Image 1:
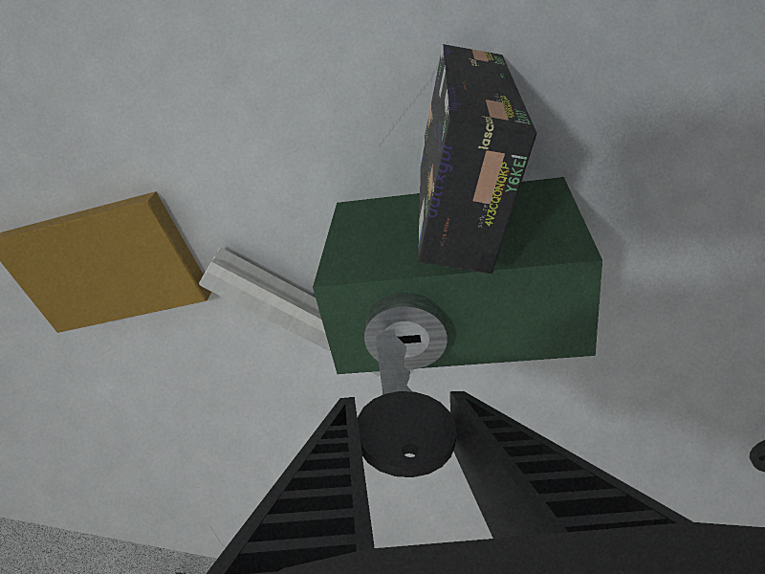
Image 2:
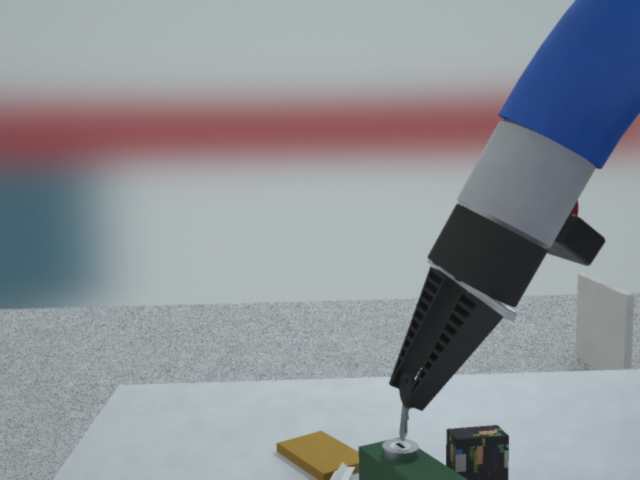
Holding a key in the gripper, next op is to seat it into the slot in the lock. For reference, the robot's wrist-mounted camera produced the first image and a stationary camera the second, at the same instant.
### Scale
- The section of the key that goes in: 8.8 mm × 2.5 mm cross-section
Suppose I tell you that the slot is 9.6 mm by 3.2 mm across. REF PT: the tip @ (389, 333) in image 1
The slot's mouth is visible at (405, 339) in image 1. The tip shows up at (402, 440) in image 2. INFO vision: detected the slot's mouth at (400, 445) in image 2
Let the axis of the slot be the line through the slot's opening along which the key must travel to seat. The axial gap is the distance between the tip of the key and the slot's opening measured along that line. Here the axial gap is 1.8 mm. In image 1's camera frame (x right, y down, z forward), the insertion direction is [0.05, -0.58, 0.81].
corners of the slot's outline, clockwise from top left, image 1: (389, 336), (420, 334), (421, 342), (391, 344)
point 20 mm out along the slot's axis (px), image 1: (403, 385)
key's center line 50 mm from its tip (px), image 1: (411, 465)
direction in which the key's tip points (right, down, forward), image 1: [-0.10, -0.55, 0.83]
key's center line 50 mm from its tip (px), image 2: (409, 377)
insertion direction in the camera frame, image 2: [0.02, 0.99, 0.13]
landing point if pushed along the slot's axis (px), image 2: (402, 442)
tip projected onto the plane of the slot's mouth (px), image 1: (389, 329)
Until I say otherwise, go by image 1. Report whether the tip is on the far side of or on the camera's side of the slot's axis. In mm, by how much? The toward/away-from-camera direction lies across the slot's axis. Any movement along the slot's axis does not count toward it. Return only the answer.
camera's side, 4 mm
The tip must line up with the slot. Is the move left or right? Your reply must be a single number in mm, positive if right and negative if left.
5
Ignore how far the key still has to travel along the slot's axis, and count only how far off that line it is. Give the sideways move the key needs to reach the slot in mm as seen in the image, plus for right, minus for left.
+5 mm
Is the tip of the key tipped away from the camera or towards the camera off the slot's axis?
away
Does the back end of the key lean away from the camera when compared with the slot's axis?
no
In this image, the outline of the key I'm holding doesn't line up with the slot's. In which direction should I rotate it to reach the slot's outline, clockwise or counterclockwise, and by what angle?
Counterclockwise, 10°.
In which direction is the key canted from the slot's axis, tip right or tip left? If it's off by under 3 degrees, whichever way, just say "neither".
left
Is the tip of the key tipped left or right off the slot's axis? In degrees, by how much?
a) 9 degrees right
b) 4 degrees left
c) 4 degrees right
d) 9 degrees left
d
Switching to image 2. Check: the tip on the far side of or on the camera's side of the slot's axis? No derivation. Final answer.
far side
